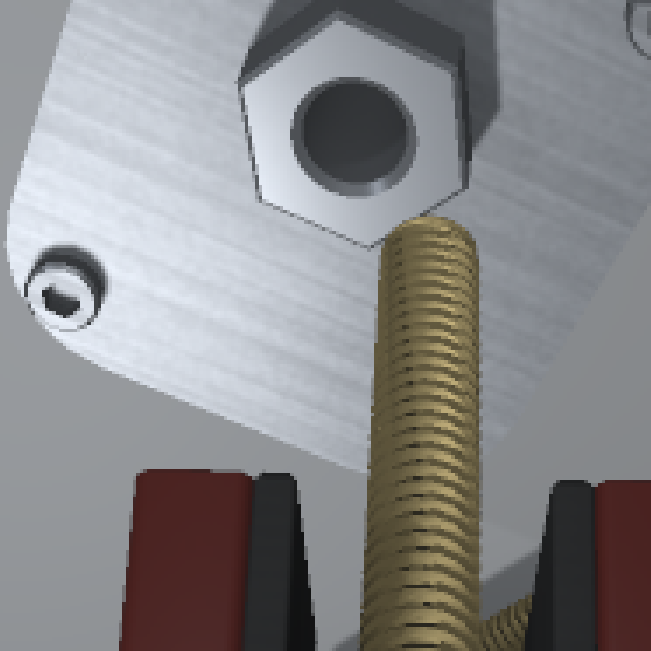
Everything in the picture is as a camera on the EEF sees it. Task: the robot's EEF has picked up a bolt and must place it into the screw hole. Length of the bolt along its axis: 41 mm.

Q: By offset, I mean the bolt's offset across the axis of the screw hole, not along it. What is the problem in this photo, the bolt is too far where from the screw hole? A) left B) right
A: B
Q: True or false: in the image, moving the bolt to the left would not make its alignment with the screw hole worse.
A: True
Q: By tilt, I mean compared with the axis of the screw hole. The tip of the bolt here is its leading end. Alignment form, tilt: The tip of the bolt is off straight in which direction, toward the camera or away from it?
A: The tip is off straight by 6° toward the camera.
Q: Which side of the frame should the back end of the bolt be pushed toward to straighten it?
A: Left
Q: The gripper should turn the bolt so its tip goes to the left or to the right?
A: So the tip goes to the right.
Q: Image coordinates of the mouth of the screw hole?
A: [354, 138]
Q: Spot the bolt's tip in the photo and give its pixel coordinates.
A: [430, 255]
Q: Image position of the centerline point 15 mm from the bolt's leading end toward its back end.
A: [425, 424]
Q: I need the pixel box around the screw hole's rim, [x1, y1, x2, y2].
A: [301, 87, 407, 188]
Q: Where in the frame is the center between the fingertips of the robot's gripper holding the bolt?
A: [422, 565]
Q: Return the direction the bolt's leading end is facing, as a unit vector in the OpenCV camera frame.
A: [0.02, -0.77, 0.63]
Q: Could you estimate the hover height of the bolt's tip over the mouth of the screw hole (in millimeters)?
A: 12.8
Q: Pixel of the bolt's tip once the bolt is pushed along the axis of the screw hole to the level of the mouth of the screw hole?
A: [443, 156]
